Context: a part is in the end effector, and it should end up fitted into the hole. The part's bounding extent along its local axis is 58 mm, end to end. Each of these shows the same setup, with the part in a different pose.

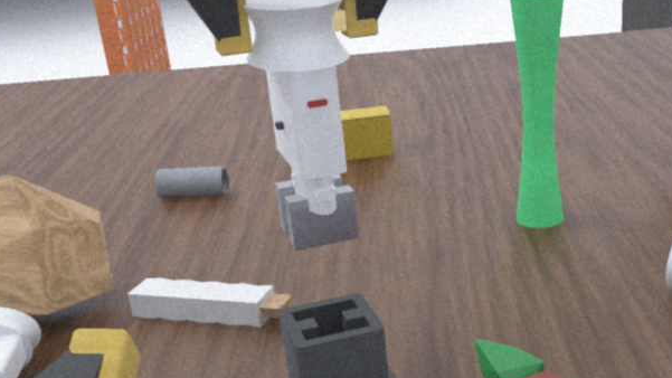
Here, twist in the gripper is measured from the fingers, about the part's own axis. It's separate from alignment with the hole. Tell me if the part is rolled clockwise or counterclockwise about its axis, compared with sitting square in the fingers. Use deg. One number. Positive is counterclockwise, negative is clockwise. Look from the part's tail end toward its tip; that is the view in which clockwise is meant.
0

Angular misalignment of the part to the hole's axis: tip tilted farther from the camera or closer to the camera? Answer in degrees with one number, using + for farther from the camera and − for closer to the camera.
0

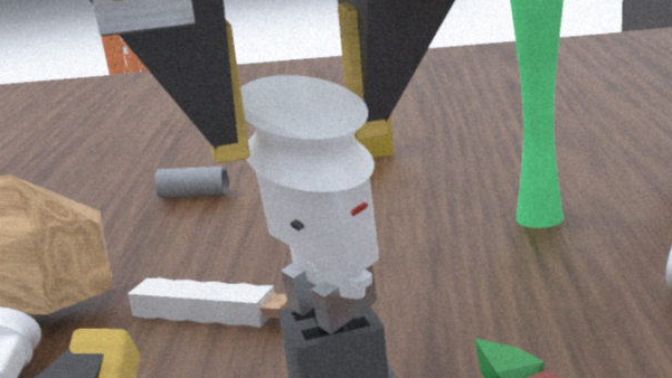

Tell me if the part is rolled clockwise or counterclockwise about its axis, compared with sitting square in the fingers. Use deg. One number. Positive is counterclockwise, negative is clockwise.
+27

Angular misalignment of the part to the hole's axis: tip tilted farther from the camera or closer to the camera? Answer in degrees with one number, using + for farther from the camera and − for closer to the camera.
+14

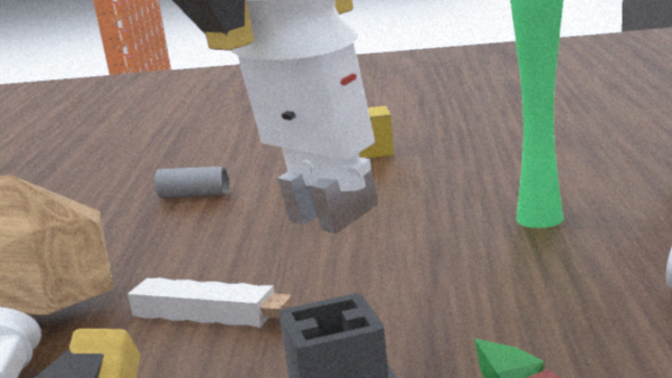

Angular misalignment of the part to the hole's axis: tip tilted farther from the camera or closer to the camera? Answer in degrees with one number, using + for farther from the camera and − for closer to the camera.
+6
